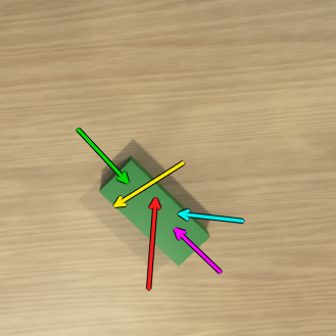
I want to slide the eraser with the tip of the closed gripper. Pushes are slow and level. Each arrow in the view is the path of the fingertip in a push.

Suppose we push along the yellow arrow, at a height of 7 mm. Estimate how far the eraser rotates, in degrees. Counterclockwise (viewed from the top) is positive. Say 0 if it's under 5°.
45
